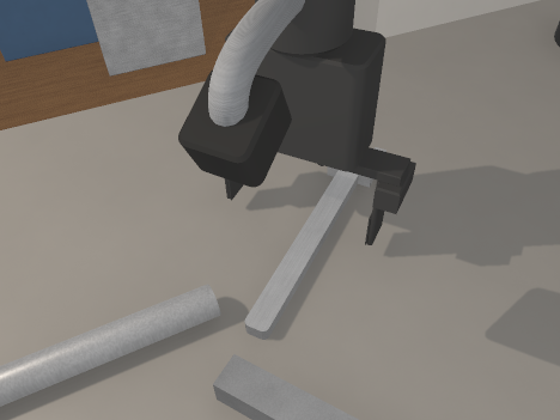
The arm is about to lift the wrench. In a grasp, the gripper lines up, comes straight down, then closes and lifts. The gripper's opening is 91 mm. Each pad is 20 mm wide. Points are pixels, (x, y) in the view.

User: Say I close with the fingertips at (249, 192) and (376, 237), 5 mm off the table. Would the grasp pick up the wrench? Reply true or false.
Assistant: true
